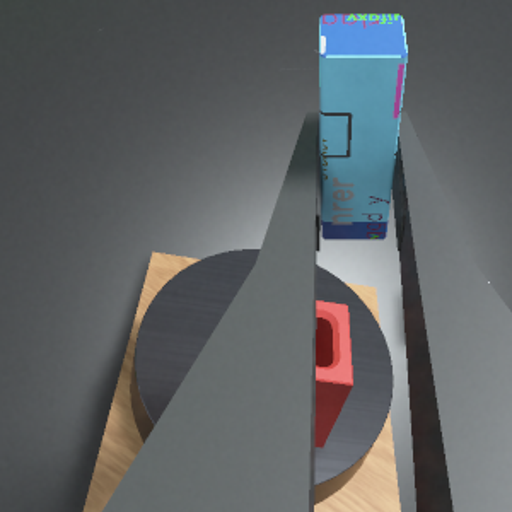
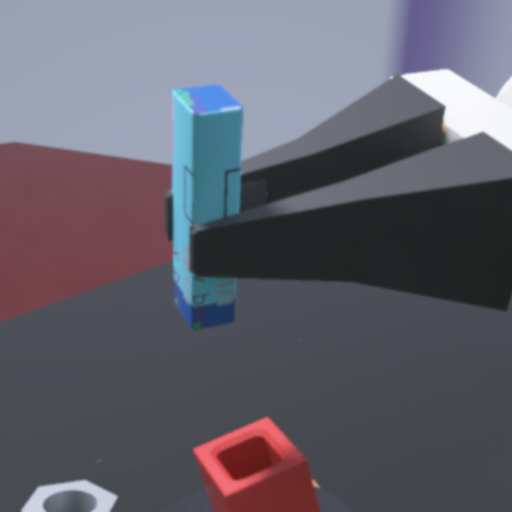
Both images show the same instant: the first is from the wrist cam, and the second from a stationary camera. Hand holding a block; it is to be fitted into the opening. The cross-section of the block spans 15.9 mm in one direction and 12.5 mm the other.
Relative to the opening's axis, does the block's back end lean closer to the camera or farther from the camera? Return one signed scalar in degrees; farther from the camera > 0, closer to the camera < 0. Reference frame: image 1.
-16
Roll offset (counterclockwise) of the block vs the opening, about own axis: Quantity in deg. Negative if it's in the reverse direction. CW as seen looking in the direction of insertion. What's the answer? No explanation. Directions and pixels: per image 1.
0
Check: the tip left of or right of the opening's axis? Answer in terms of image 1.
right
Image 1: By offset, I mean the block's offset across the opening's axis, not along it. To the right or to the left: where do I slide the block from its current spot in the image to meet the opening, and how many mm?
To the left, 1.6 mm
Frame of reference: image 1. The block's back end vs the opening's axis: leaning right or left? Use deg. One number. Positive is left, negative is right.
11
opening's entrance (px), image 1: [301, 335]
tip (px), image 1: [353, 218]
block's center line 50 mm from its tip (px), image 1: [360, 72]
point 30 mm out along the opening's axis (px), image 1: [328, 265]
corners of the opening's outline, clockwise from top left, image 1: [269, 306], [333, 316], [335, 365], [266, 355]
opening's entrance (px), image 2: [247, 453]
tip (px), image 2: [203, 311]
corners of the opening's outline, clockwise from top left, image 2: [212, 449], [259, 429], [284, 457], [234, 480]
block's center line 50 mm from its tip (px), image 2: [206, 138]
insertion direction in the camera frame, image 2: [0.25, 0.84, 0.48]
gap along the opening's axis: 47.8 mm
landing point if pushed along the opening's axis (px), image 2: [245, 451]
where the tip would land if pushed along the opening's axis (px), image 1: [306, 336]
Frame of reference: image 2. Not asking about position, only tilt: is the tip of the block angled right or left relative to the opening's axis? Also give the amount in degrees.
left, 15°
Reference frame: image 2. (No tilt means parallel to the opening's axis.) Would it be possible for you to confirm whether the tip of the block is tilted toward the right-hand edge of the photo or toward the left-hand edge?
It is tilted toward the left-hand edge.
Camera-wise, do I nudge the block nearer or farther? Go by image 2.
nearer
